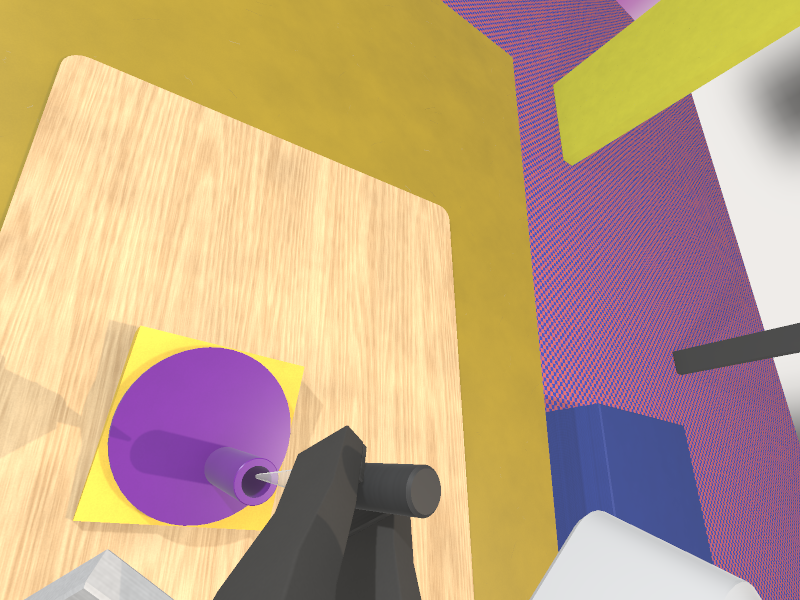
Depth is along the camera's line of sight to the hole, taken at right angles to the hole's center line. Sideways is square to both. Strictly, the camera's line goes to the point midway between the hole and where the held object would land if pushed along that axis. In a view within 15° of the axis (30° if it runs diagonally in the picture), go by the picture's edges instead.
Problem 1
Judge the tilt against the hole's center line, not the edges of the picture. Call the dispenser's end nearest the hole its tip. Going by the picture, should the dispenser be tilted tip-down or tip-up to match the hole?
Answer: tip-up

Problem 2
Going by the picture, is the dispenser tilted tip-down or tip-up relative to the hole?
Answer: tip-down

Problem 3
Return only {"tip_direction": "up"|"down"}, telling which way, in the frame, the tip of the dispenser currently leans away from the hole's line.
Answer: {"tip_direction": "down"}

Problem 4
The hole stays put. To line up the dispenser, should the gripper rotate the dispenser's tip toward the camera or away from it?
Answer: Rotate the tip 5° away from the camera.

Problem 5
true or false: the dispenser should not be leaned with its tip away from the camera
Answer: false

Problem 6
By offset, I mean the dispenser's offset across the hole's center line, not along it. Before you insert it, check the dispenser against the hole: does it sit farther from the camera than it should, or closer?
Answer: Closer

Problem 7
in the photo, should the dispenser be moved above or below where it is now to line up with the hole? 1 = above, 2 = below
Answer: 2
